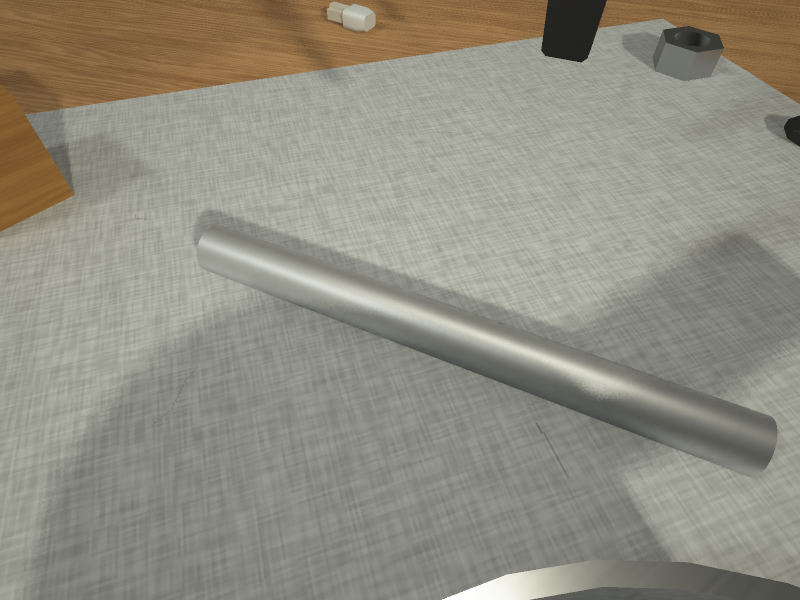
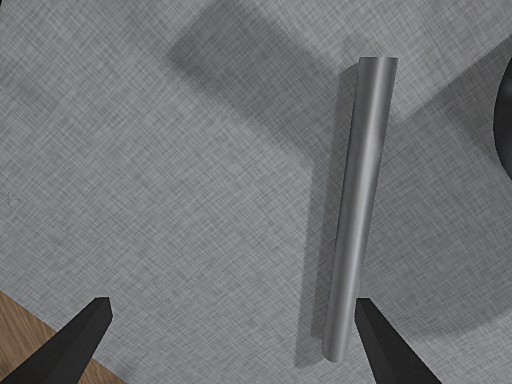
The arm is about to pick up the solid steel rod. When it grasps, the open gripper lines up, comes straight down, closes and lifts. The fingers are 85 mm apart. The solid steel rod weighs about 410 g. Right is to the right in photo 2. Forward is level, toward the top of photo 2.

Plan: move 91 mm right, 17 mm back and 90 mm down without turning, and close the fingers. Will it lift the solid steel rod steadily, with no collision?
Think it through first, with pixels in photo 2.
Open fingertips: [322, 232] and [460, 232]
Their height above the table: 6 mm
Way in: clear.
The fingers overlap it by 13 mm from their tips.
Width at the pads: 18 mm
Once gripped, the pads press on it head-on.
Weight: about 410 g
Center of mass: [352, 230], 3 mm horizontally from the middle of where it's gripped
The pads can hold that.
Answer: Yes.
